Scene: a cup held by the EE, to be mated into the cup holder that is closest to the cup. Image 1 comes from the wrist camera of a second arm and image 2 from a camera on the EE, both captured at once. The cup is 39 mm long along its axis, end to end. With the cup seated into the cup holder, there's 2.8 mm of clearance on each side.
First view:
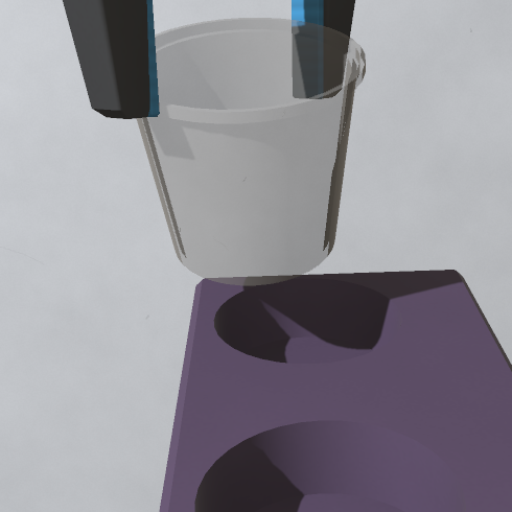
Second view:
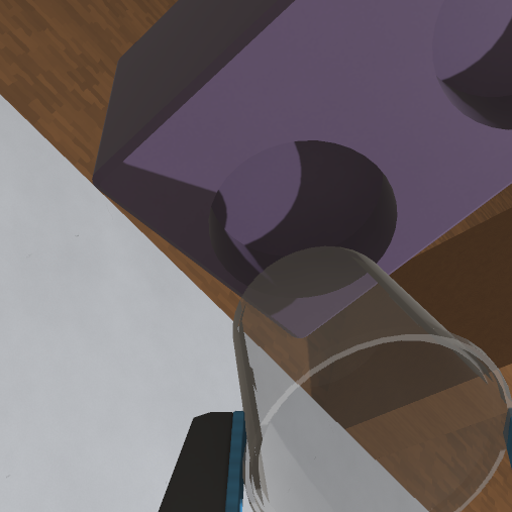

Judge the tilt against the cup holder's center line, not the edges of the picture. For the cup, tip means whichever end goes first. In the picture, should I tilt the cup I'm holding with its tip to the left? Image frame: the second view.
No
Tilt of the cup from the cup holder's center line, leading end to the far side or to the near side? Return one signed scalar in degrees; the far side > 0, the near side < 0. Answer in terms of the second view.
5
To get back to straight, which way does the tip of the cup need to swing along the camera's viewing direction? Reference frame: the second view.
Toward the camera
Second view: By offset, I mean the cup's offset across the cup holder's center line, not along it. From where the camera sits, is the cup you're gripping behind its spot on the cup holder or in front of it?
Behind
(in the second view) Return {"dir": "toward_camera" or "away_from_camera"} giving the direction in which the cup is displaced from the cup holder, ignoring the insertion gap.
{"dir": "away_from_camera"}
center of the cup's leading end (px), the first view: (255, 238)
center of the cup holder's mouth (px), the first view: (307, 316)
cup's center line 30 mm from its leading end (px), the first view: (244, 103)
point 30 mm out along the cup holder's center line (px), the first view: (305, 178)
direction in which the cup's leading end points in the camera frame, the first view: [0.02, 0.78, 0.62]
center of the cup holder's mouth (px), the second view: (303, 224)
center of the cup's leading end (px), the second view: (314, 320)
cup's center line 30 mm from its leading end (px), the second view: (365, 418)
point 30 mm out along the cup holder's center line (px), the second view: (322, 320)
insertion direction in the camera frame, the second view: [-0.09, -0.54, 0.83]
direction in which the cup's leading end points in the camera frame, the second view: [-0.25, -0.42, 0.87]
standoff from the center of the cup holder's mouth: 14.6 mm
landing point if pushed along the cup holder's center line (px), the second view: (306, 275)
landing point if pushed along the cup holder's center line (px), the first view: (257, 300)
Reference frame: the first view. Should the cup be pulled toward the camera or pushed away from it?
pulled
